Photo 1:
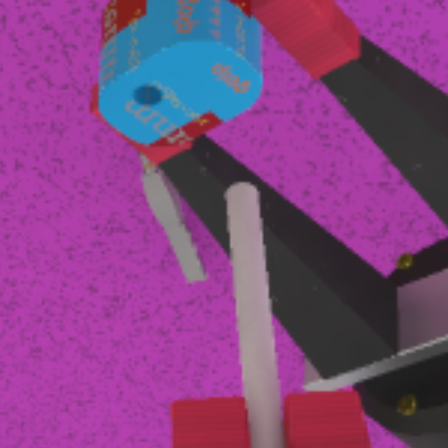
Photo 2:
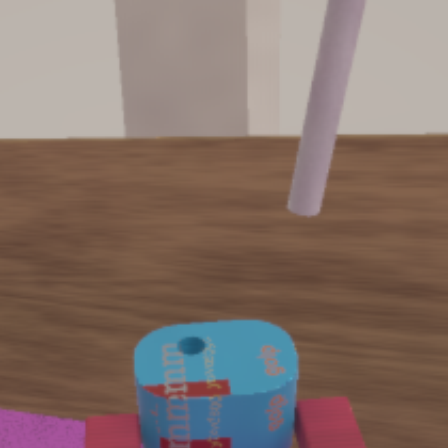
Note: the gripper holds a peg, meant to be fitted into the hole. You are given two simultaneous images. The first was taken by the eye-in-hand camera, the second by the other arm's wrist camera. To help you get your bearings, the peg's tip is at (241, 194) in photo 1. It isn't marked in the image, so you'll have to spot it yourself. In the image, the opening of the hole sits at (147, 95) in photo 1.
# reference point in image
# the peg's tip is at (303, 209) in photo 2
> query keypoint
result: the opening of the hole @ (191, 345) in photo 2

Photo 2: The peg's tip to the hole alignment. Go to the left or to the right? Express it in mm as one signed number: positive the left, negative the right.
18.8
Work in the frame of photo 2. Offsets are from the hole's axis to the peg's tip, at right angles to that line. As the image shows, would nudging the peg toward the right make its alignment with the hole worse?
Yes
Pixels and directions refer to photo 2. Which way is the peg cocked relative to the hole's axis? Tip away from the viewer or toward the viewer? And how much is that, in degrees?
7.0° toward
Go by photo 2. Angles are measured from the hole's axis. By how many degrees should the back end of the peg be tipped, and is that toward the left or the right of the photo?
8.1°, toward the left.
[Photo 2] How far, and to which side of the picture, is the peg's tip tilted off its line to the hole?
8.1° to the left
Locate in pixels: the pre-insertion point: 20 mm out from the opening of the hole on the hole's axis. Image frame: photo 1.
(145, 190)
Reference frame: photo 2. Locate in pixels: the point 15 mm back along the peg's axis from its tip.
(323, 111)
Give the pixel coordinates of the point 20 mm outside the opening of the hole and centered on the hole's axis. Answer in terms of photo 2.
(187, 251)
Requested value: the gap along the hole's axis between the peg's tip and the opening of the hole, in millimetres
27.9
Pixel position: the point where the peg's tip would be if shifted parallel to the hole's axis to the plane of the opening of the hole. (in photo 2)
(293, 347)
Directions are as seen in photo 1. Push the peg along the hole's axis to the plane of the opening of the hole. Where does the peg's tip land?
(239, 56)
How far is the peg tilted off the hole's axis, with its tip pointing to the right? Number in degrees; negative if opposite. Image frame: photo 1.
-2.9
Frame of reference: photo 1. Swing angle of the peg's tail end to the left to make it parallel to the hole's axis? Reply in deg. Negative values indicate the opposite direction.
2.9
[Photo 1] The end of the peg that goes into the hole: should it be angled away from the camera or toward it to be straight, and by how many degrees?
Toward the camera, 10.3°
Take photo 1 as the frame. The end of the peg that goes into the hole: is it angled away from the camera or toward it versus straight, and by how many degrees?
Away from the camera, 10.3°
